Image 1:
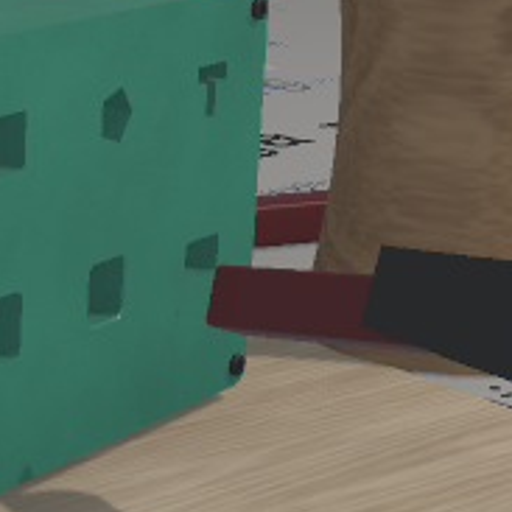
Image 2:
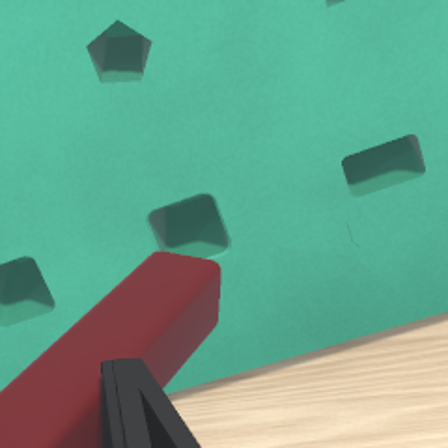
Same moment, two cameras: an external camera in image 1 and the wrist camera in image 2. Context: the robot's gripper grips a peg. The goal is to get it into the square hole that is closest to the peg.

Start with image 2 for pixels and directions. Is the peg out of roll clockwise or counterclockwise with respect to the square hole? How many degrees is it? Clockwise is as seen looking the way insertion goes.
Clockwise, 21°

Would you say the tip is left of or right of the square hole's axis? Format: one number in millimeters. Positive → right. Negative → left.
-1.5

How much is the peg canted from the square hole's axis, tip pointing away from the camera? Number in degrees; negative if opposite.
6

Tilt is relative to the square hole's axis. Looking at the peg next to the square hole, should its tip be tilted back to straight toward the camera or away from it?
Its tip should be tilted back toward the camera.

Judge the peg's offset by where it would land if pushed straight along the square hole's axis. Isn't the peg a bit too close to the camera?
Yes

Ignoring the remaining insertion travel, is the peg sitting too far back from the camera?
No.
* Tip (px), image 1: (234, 300)
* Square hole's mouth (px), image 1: (107, 291)
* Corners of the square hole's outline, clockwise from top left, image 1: (90, 267), (126, 255), (122, 315), (88, 328)
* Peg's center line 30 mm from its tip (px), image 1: (329, 308)
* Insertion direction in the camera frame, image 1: [-0.85, -0.18, 0.50]
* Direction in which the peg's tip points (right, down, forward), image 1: [-0.62, -0.03, 0.78]
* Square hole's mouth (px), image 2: (188, 232)
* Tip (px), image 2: (183, 290)
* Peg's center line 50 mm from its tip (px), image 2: (54, 424)
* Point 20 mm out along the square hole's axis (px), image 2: (191, 279)
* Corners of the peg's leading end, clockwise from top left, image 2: (149, 248), (222, 261), (217, 331), (147, 317)
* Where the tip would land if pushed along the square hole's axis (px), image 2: (180, 214)
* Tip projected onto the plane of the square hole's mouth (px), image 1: (107, 271)

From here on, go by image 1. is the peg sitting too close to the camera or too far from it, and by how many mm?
too close to the camera, 1.6 mm

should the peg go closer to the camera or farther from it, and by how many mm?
farther from the camera, 1.6 mm

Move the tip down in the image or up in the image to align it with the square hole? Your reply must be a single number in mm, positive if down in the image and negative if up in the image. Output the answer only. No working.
4.3

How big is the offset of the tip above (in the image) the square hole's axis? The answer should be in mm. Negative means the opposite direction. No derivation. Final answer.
4.3
